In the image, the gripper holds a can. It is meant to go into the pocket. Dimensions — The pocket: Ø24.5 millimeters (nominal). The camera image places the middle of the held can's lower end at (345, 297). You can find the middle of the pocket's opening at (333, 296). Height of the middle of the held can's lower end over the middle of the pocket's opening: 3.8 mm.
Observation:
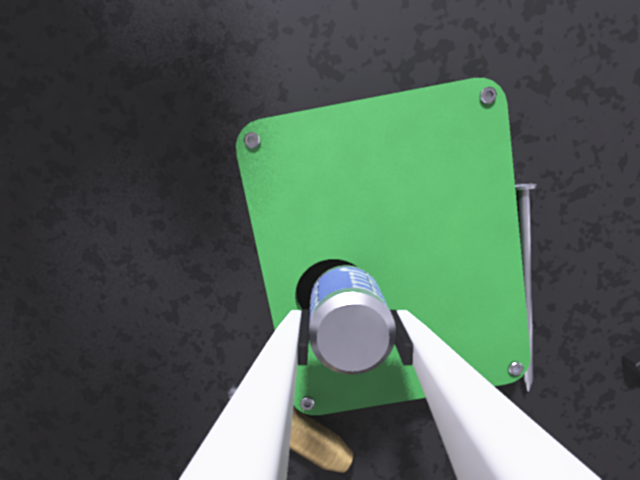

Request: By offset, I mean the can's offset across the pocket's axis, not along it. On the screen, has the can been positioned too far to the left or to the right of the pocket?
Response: It has been positioned too far to the right.
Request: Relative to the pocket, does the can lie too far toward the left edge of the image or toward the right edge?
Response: It lies too far toward the right edge.
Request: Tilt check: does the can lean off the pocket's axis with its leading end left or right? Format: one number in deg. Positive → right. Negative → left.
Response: 0
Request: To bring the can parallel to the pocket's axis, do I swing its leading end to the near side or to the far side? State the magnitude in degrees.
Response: 0 degrees
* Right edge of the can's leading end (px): (373, 293)
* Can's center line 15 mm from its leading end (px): (348, 315)
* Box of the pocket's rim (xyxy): [295, 258, 371, 332]
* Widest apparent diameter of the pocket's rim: 77 px
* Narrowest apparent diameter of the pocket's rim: 73 px
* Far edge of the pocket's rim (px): (338, 331)
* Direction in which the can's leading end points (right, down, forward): [0.00, -0.19, 0.98]
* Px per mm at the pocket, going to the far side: 3.0
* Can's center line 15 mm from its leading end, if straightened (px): (348, 315)
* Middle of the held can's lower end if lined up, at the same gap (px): (333, 300)
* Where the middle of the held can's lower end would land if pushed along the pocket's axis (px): (344, 293)
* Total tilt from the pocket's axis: 0 degrees
